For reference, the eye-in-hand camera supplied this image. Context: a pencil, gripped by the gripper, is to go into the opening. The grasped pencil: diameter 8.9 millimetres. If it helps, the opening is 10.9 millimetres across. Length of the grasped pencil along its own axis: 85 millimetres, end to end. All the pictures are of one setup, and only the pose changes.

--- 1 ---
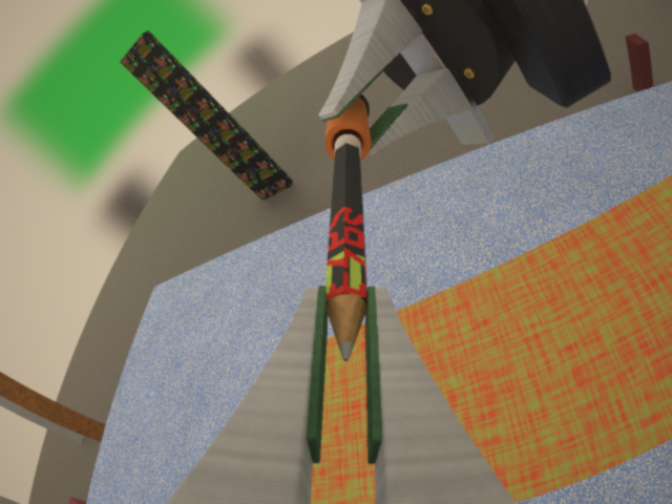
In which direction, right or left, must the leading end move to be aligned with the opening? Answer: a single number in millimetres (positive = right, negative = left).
0
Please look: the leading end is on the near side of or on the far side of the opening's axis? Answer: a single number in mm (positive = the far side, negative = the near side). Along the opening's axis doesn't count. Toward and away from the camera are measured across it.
0
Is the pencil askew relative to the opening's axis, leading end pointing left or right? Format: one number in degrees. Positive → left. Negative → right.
0
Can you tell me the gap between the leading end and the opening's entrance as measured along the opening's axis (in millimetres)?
1 mm

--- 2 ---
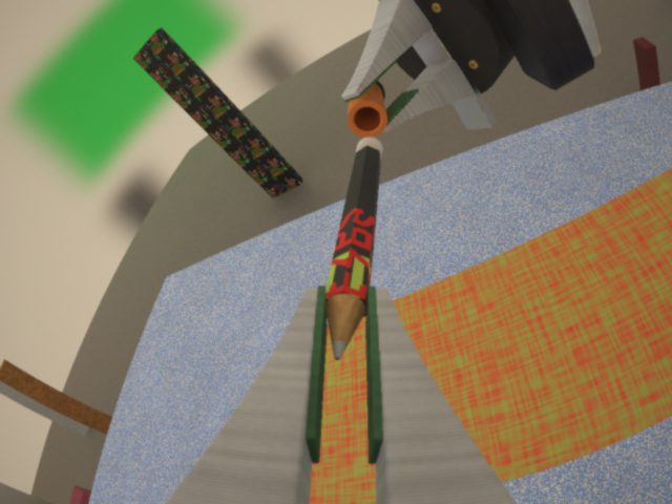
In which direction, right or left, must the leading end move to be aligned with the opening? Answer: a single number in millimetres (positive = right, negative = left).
0
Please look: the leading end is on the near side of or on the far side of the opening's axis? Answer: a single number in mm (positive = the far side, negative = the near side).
+2
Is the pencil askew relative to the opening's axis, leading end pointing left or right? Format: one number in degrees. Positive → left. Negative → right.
-5
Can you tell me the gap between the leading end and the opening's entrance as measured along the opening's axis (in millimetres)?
25 mm

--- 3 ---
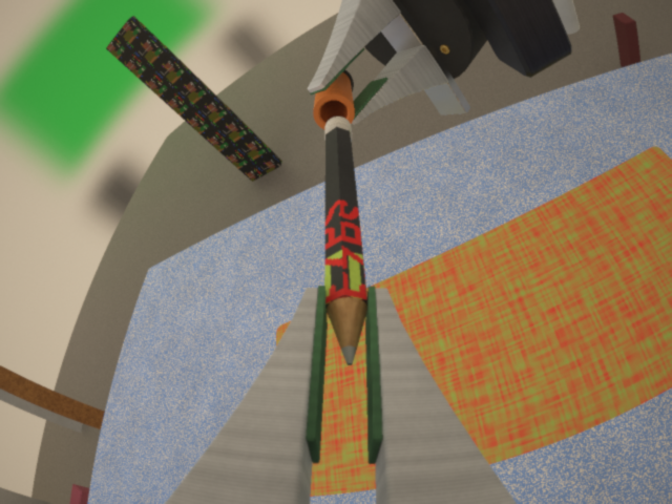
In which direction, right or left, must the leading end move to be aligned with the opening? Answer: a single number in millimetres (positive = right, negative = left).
-1
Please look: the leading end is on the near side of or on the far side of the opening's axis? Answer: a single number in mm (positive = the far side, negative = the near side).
-3
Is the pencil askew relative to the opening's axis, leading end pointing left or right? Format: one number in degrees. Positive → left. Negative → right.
+1
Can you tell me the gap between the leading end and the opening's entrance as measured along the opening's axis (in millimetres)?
21 mm

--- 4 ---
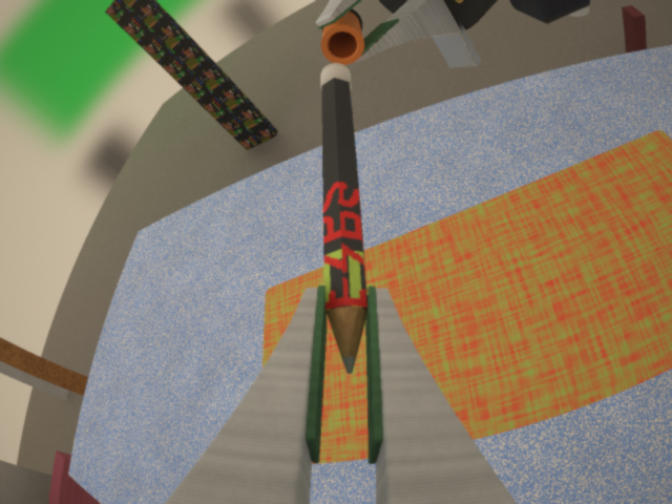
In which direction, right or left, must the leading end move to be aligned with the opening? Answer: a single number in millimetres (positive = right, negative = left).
+2
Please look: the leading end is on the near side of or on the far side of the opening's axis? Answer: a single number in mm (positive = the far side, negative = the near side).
+1
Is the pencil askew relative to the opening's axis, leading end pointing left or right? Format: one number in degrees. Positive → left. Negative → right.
+2
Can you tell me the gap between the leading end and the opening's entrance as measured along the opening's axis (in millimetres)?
31 mm

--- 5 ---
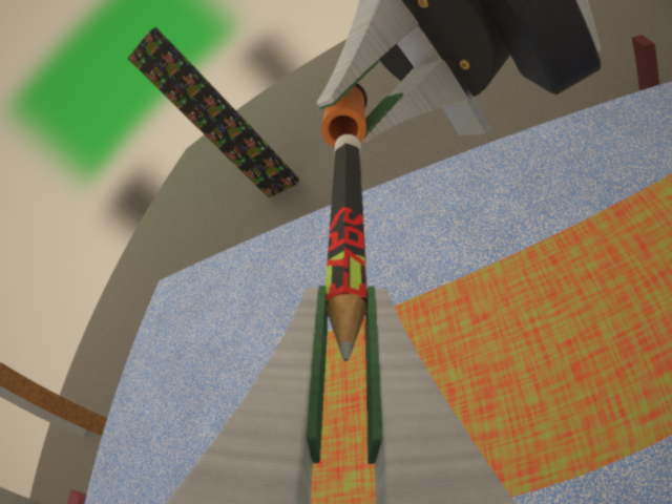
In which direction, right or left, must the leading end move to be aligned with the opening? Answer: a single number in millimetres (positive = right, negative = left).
-2
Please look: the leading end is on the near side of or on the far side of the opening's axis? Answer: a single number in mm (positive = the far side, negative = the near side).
+3
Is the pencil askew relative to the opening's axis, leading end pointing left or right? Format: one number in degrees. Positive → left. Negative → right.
+1
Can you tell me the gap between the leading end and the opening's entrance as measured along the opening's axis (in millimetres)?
7 mm

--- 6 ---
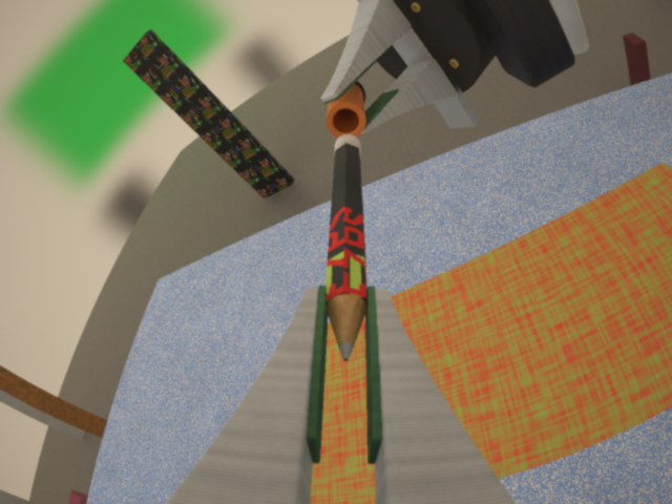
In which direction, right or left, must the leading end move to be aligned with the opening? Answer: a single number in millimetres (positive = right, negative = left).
-1
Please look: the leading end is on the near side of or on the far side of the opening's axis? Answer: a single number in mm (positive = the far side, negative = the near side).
0
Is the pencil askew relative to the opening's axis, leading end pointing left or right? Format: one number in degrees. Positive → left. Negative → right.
0
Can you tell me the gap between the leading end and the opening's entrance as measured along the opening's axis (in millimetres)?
24 mm

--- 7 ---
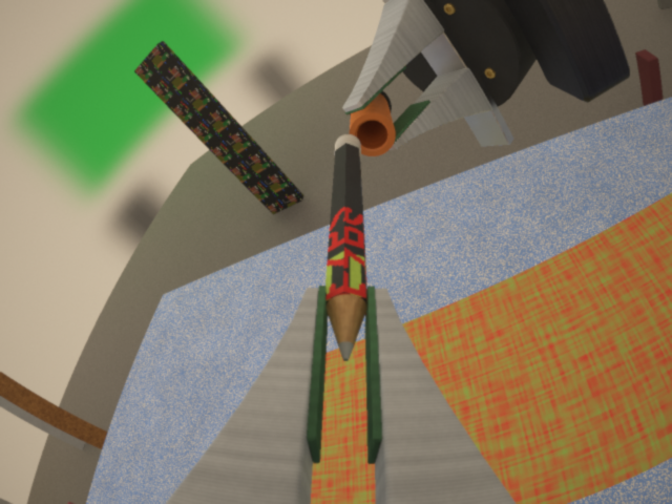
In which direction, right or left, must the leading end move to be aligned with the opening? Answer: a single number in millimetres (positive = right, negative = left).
+9
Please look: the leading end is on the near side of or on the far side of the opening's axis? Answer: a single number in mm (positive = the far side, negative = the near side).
+3
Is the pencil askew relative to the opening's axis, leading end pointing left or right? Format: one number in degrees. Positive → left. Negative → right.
+2
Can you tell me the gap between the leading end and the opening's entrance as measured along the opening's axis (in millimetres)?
2 mm

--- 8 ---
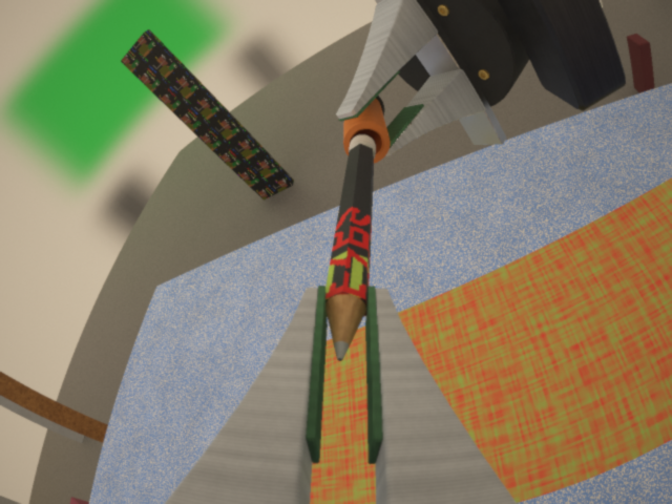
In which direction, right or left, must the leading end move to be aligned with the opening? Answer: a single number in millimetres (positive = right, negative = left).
+2
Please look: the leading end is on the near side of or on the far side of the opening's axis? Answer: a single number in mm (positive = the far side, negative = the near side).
0
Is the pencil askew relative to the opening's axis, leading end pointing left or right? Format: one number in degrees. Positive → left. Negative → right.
-4
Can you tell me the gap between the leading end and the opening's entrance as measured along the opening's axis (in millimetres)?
0 mm
